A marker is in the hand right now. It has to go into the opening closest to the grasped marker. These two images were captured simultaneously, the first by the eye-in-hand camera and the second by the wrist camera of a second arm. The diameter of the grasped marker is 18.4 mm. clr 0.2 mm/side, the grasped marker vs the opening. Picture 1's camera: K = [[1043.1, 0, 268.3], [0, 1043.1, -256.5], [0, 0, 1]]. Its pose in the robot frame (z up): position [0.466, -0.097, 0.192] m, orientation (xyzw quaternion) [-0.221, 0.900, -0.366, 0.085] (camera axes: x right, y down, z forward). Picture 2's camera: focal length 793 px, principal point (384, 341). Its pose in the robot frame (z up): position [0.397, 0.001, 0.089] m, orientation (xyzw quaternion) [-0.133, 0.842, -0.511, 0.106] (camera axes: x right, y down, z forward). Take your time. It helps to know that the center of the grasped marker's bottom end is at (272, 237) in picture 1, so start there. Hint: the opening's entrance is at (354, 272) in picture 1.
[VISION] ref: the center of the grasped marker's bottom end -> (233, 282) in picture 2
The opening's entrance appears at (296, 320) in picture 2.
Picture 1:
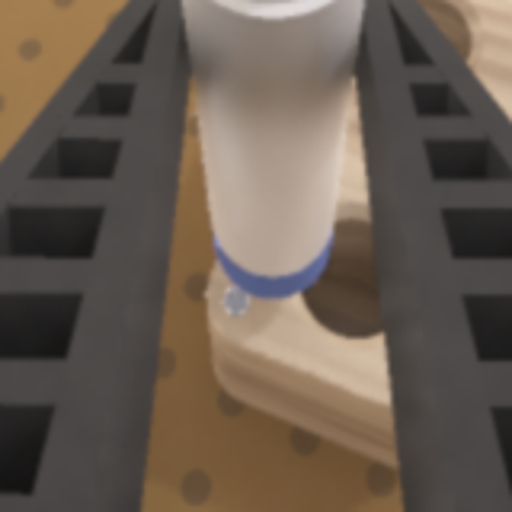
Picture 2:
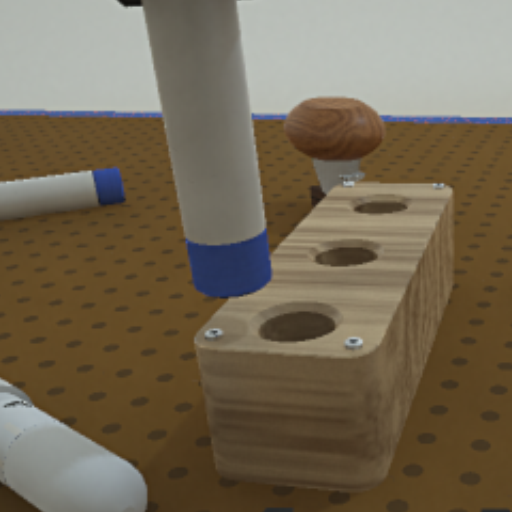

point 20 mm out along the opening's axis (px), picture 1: (363, 228)
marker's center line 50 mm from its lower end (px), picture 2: (199, 63)
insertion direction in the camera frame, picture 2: [0.04, 0.89, 0.45]
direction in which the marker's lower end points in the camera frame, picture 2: [0.05, 0.87, 0.49]
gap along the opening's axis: 10.6 mm
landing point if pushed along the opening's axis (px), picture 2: (239, 323)
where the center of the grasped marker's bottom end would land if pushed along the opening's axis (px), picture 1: (271, 260)

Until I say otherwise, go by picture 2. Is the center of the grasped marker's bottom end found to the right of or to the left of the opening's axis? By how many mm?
left, 13.6 mm

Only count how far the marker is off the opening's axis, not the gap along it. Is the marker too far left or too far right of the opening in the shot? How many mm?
Left, 13.6 mm

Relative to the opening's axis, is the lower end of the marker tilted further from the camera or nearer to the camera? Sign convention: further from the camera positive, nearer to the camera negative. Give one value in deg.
2

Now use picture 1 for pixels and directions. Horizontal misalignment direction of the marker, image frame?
left

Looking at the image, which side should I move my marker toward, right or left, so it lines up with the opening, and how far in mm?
Right, 13.8 mm
